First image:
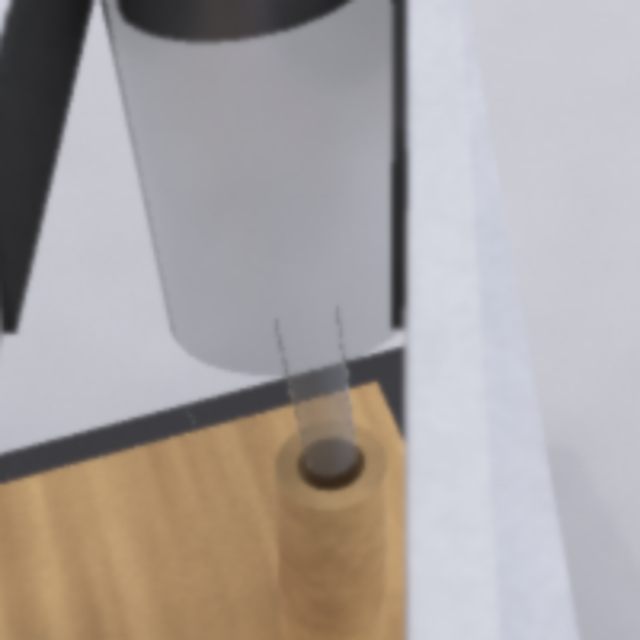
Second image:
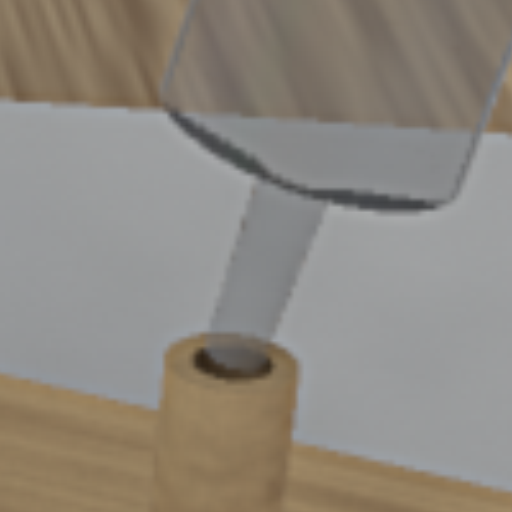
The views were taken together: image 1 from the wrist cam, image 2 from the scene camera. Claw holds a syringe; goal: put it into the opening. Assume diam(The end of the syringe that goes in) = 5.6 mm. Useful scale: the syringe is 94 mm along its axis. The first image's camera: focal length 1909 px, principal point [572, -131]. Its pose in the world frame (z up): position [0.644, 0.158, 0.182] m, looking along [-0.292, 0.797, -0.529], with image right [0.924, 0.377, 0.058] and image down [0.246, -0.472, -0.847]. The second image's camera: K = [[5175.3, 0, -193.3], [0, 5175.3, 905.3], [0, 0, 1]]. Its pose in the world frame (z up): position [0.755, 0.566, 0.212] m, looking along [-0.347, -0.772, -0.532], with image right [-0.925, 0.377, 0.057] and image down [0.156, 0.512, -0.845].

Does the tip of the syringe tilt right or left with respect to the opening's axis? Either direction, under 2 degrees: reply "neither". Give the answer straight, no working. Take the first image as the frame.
right

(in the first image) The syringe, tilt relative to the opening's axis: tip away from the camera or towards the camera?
towards

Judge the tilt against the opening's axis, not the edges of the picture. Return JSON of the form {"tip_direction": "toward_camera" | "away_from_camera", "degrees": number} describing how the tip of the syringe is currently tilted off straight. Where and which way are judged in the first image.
{"tip_direction": "toward_camera", "degrees": 10}
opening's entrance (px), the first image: [331, 464]
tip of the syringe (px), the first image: [331, 459]
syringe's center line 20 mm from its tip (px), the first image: [299, 275]
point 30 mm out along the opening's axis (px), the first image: [328, 215]
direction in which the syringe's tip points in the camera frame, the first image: [0.09, 0.92, 0.39]
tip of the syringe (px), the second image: [232, 355]
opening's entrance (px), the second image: [232, 362]
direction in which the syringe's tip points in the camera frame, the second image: [-0.27, 0.81, 0.52]
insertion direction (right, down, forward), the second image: [-0.06, 0.84, 0.53]
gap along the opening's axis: 0.6 mm
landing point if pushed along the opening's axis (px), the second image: [231, 363]
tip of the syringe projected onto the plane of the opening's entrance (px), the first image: [332, 464]
